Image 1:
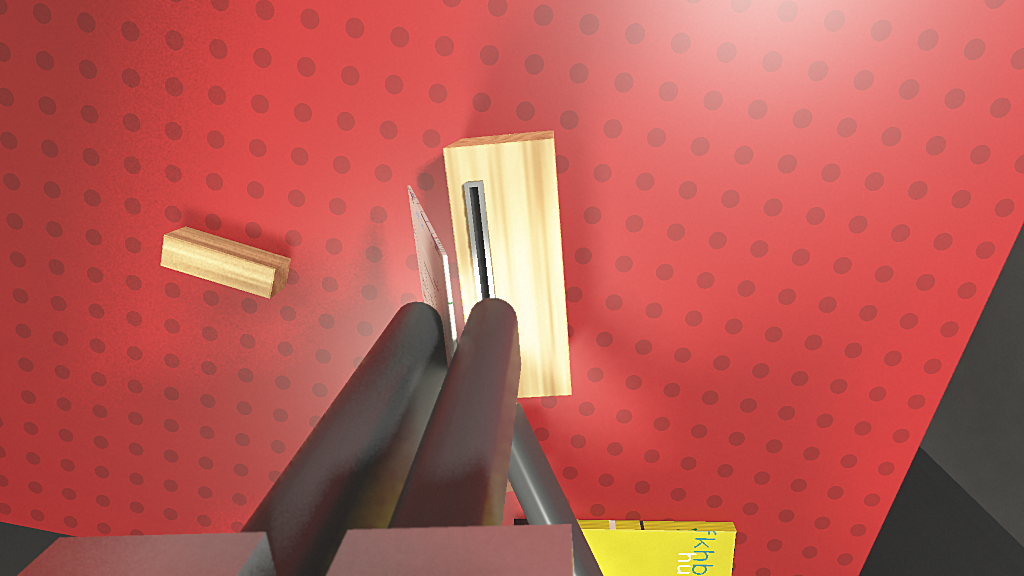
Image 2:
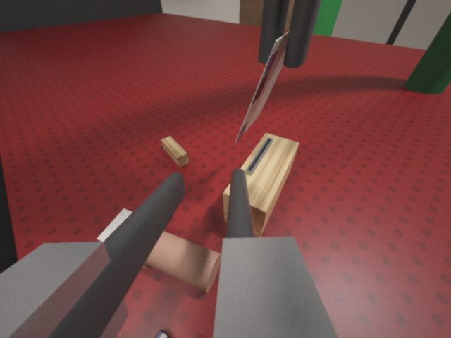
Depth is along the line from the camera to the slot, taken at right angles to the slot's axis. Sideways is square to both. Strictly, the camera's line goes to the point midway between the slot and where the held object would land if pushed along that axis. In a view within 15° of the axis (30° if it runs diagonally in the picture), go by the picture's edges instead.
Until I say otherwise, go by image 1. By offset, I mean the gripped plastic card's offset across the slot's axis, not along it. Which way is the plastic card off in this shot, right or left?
It's off to the left.
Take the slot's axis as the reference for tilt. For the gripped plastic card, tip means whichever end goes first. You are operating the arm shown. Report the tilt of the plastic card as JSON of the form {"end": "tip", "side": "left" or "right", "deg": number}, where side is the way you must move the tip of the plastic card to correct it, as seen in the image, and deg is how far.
{"end": "tip", "side": "right", "deg": 16}
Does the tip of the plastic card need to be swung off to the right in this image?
Yes.
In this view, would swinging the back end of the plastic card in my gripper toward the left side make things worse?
No
